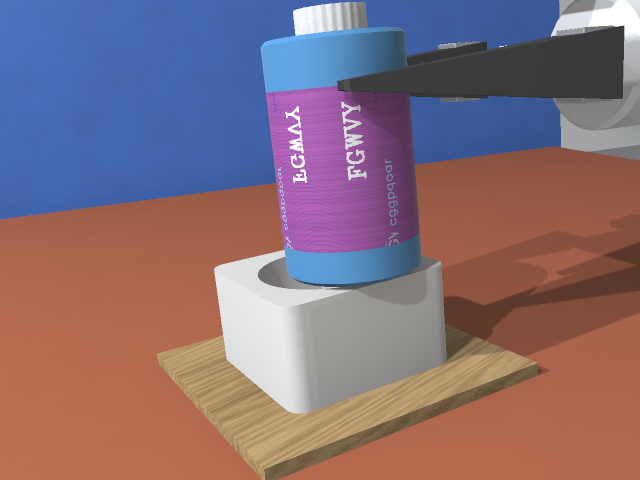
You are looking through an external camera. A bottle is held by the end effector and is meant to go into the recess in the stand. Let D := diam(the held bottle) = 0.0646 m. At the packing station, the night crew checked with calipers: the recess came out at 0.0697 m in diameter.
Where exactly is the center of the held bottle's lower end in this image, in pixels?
x=354, y=267
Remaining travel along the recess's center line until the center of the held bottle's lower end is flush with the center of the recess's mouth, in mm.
1.4 mm
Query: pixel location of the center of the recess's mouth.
x=327, y=266
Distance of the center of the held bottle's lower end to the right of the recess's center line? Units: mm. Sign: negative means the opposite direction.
13.0
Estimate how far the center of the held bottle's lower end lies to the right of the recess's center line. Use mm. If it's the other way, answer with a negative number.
13.0
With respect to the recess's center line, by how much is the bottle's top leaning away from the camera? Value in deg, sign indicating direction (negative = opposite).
1
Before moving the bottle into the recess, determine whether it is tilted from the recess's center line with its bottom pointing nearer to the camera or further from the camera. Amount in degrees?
Nearer, 1°
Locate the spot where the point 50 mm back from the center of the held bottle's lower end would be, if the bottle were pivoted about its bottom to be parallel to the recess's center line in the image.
x=345, y=164
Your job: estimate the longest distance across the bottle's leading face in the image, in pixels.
126 px
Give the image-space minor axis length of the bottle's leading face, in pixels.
34 px
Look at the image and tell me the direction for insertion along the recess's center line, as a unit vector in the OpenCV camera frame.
[0.10, 0.97, 0.24]
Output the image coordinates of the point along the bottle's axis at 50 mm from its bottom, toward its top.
x=344, y=164
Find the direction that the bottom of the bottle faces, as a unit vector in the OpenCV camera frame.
[0.10, 0.97, 0.22]
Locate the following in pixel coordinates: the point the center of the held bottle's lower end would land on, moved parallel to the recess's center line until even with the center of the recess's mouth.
x=354, y=270
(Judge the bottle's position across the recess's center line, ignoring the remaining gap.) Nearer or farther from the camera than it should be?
nearer
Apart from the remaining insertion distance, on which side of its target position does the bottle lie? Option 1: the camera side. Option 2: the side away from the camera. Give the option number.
1
